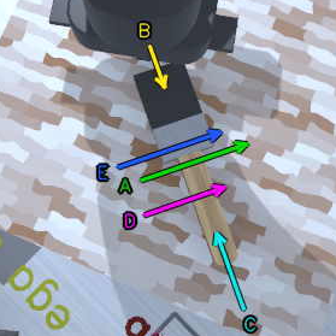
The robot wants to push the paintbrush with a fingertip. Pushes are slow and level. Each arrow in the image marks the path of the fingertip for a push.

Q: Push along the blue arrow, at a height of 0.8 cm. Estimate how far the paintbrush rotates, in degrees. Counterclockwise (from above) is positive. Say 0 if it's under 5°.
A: -33
